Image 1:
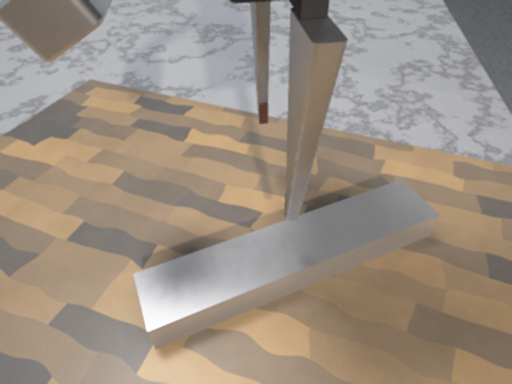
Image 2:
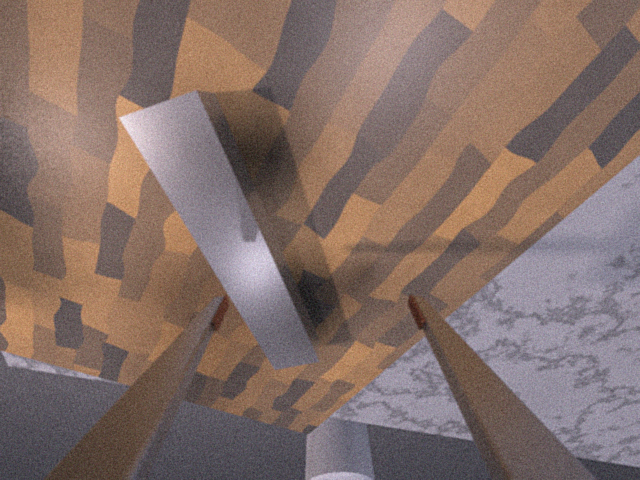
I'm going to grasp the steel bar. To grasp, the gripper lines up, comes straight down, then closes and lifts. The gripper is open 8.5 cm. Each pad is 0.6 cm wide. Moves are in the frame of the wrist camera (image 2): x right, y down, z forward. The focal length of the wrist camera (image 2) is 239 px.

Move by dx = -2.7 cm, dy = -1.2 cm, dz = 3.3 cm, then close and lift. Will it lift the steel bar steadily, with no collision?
Yes.
